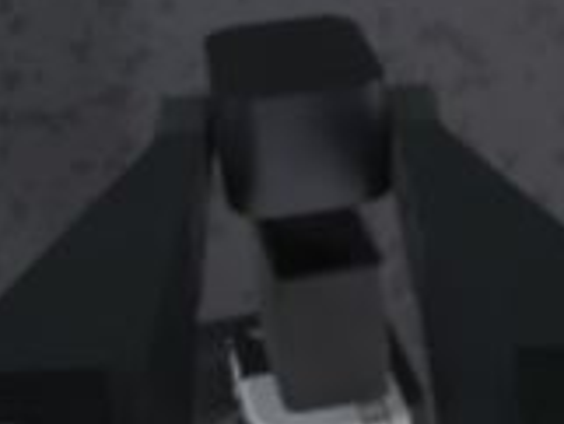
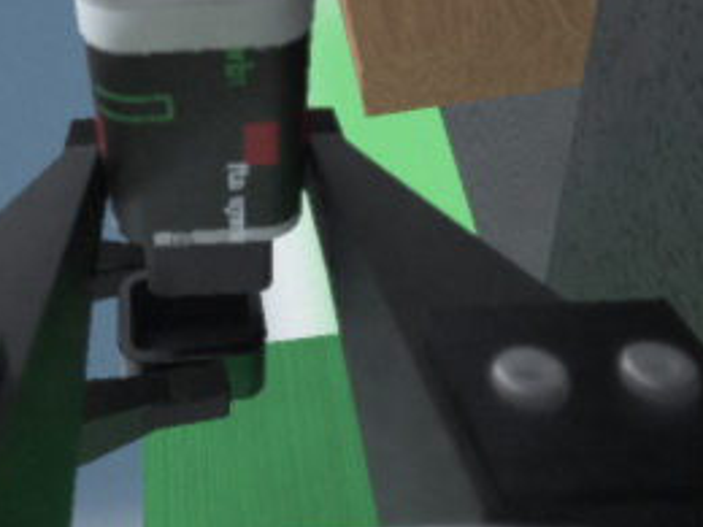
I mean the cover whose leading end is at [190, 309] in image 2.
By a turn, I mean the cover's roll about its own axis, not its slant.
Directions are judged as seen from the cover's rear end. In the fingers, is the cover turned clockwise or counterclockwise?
counterclockwise

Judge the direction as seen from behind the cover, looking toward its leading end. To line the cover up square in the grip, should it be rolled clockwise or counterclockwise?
clockwise
